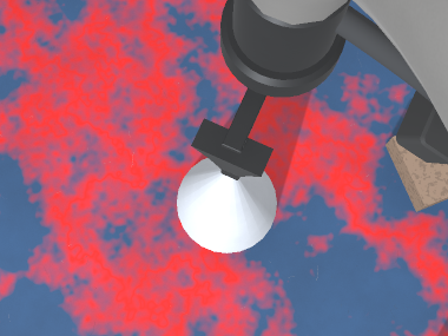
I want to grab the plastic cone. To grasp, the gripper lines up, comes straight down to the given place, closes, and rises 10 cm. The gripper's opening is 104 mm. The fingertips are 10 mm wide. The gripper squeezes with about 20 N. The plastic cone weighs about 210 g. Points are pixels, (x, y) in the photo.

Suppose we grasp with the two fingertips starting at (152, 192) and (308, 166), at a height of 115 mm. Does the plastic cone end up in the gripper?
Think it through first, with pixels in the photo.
Way in: clear.
The fingers overlap it by 21 mm from their tips.
Width at the pads: 15 mm
Once gripped, the pads press on it about 15° from head-on.
Weight: about 210 g
Center of mass: (227, 195), 2 mm horizontally from the middle of where it's gripped
The pads can hold that.
Answer: Yes
